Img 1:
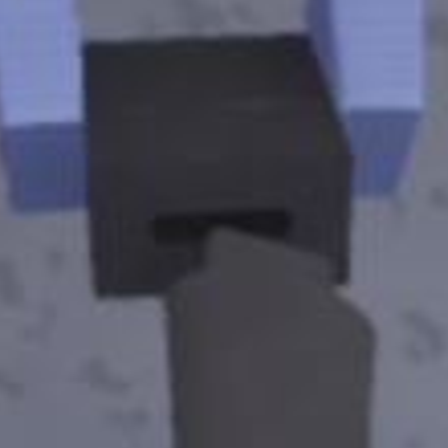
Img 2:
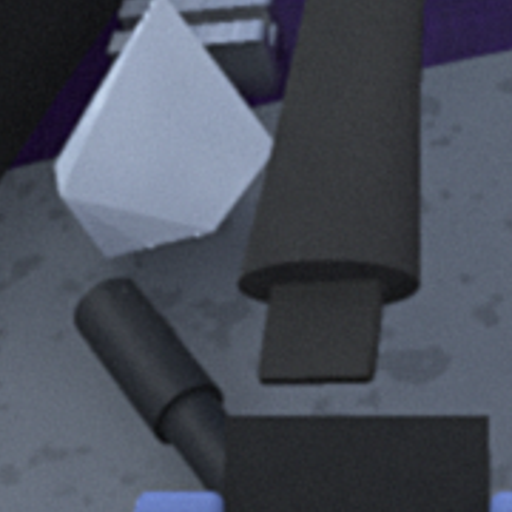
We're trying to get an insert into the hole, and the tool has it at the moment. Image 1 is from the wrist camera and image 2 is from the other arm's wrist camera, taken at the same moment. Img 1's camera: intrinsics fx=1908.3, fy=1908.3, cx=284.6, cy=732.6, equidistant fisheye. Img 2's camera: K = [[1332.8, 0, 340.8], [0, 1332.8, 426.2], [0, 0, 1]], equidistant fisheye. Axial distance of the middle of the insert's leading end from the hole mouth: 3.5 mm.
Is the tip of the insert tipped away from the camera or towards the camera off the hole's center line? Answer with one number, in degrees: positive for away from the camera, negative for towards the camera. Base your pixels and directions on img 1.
-8.4

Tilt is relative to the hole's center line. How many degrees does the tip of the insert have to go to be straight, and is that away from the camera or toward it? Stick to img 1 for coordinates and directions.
8.4°, away from the camera

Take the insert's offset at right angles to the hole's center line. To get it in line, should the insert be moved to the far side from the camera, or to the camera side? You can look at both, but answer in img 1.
To the camera side, 0.6 mm.

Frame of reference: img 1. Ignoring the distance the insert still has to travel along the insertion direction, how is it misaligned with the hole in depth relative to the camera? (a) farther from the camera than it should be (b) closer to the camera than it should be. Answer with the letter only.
a

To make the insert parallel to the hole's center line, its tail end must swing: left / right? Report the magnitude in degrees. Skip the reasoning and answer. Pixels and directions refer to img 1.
8.2° right

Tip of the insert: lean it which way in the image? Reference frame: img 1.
Left

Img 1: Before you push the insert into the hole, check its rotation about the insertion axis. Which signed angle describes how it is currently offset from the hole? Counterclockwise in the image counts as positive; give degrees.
-18.9°

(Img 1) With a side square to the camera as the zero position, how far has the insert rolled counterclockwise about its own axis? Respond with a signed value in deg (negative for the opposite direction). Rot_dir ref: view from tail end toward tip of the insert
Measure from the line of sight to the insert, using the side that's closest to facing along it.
-20.2

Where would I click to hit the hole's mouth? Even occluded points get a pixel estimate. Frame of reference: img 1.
[221, 227]

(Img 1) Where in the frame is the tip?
[270, 249]

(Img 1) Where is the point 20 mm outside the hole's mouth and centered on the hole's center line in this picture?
[253, 381]

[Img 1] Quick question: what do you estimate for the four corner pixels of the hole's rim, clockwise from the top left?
[150, 216], [292, 209], [292, 239], [150, 246]

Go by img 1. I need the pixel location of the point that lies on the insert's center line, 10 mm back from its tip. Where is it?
[271, 347]

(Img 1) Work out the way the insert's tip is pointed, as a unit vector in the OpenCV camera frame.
[-0.01, -0.79, 0.62]

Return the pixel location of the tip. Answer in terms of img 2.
[314, 381]

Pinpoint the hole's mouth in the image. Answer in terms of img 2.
[356, 429]

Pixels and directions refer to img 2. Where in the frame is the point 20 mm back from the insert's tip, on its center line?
[345, 143]

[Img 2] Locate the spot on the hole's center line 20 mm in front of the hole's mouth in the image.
[355, 163]

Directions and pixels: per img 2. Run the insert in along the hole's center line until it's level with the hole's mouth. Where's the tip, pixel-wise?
[314, 429]

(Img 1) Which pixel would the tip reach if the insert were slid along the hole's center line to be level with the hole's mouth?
[264, 226]

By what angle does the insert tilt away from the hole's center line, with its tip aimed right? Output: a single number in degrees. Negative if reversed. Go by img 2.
-6.4

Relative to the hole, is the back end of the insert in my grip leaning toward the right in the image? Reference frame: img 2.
Yes
